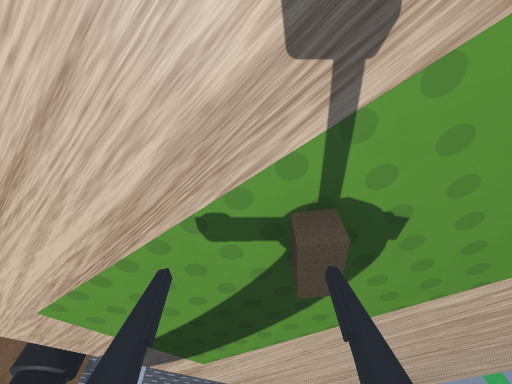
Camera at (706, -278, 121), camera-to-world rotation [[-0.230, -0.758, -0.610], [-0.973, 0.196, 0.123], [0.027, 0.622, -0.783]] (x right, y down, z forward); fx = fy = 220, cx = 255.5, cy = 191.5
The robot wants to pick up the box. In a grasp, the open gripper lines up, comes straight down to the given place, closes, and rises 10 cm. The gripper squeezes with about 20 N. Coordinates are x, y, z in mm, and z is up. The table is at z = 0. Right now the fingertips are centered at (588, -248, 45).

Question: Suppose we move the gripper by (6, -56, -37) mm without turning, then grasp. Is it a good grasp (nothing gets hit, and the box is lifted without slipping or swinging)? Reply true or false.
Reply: false
